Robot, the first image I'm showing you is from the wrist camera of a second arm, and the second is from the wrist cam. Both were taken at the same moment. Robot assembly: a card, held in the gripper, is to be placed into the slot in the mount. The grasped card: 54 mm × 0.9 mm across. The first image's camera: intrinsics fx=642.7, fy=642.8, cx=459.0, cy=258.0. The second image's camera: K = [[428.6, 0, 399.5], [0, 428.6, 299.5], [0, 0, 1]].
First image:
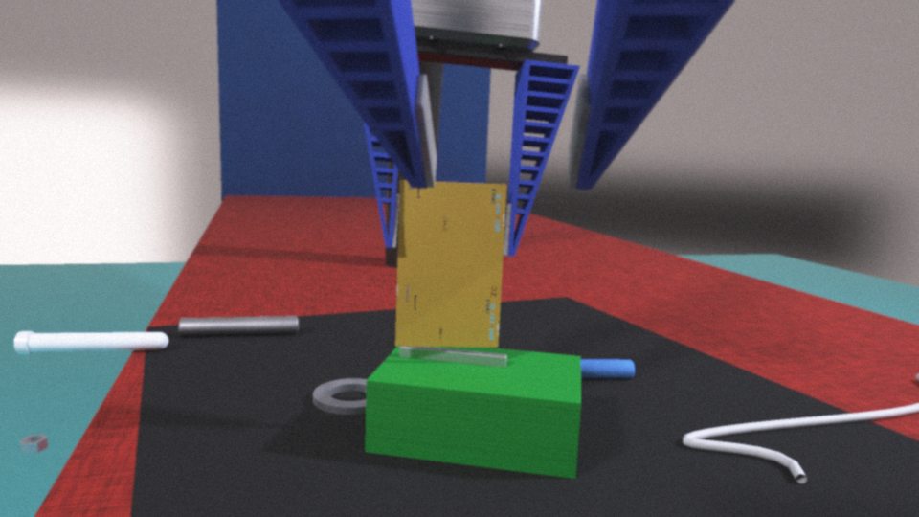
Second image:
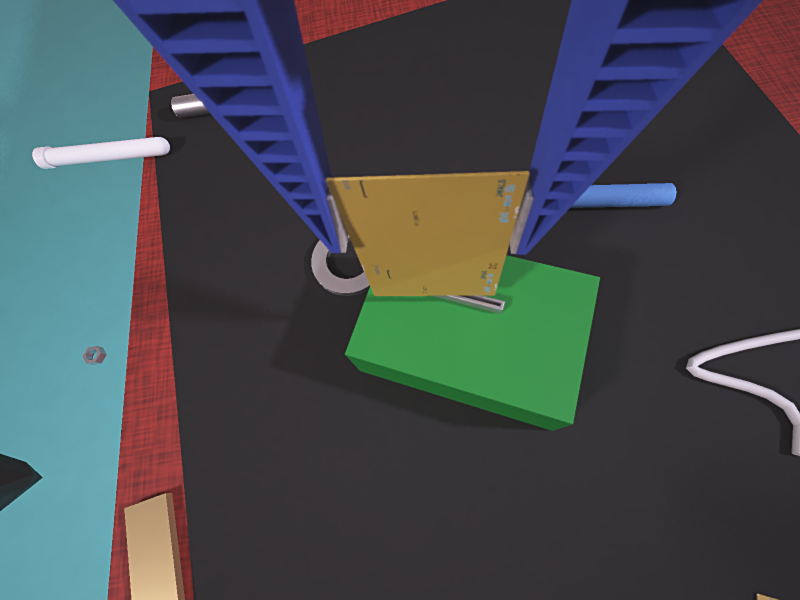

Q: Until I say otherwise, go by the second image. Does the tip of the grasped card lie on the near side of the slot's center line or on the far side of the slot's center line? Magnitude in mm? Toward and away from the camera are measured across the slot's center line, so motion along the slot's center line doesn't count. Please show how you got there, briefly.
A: The second image: lower end at (433, 294), slot at (441, 289)
The first image: lower end at (447, 346), slot at (452, 350)
Let g be the gap along the axis, d the offset away from the second image's camera, and s the offset to the right in the second image
s ≈ -3.8 mm
In the second image it looks -2.3 mm out along the axis: 0.38 g + 0.92 d + 0.02 s = -2.3
In the first image it looks 1.9 mm out along the axis: 0.95 g + 0.31 d + 0.05 s = 1.9
Solving: g = 3.5 mm, d = -3.8 mm
Answer: 3.8 mm to the near side

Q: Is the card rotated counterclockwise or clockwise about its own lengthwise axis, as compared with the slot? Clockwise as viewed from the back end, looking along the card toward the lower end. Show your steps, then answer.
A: Across its lower end, its midline runs from (377, 295) to (491, 294)
Matched to the slot, that would run from (380, 280) to (489, 309)
So it's rolled about 16° counterclockwise
Answer: counterclockwise

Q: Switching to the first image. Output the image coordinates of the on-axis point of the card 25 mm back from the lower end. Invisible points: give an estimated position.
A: (448, 300)

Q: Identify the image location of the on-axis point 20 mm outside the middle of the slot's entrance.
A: (454, 314)

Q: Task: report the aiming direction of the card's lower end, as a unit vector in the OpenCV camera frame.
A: [-0.04, 0.98, 0.18]

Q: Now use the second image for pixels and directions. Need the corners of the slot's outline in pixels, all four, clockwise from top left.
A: (387, 273), (500, 302), (499, 306), (386, 276)

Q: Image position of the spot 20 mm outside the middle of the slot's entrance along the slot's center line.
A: (441, 271)

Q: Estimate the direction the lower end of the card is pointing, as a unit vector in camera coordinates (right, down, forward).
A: [0.10, 0.36, 0.93]

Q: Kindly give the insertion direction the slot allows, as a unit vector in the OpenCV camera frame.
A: [0.10, 0.36, 0.93]

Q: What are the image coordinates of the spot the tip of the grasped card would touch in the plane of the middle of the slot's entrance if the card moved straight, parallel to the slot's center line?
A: (433, 297)

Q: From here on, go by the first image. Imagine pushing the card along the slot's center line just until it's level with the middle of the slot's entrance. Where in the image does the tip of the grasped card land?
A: (446, 353)

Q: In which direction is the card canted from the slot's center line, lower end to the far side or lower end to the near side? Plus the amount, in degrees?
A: 0°

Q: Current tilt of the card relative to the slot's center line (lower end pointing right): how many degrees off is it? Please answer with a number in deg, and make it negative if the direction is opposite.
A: 0
